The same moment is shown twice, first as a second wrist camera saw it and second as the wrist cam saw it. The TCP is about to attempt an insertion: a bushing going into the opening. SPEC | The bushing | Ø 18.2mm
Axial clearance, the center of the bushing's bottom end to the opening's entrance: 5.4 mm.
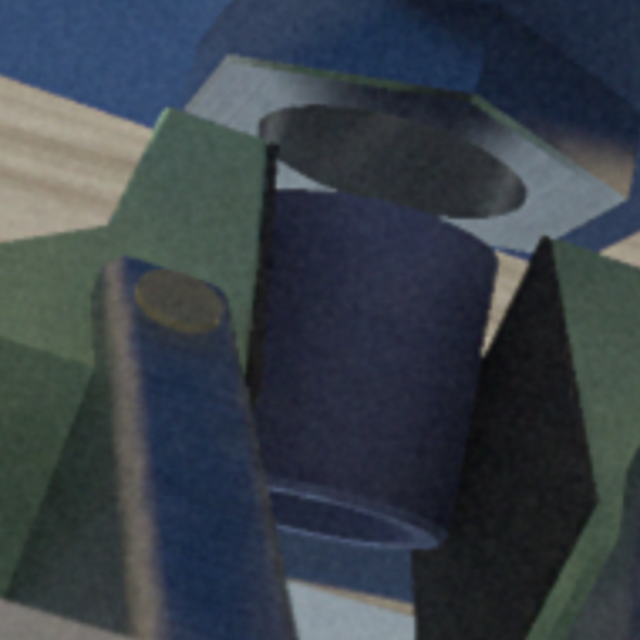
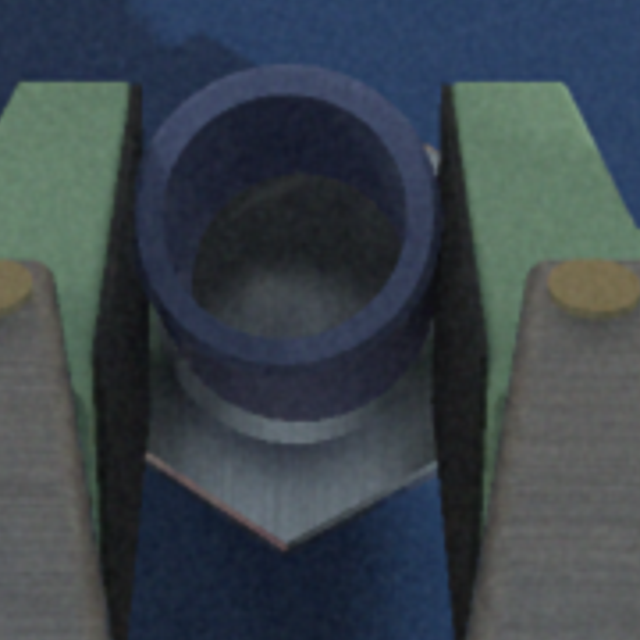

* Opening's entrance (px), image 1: (391, 164)
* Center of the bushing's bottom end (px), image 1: (366, 238)
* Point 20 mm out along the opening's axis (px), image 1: (314, 449)
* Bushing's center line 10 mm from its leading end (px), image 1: (335, 382)
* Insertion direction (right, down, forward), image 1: [0.25, -0.88, 0.39]
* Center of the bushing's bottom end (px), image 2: (299, 280)
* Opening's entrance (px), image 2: (295, 299)
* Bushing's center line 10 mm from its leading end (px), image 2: (292, 246)
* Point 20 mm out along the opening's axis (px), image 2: (295, 233)
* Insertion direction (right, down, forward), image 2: [0.00, 0.37, 0.93]
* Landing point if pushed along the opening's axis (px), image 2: (299, 296)
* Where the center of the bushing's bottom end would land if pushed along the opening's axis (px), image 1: (386, 164)
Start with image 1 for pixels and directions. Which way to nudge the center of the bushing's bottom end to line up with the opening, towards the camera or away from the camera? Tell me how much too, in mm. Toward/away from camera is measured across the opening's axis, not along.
0.1 mm towards
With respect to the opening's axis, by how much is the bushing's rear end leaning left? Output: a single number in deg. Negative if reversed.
-3
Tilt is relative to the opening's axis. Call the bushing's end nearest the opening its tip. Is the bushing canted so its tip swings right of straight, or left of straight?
Left
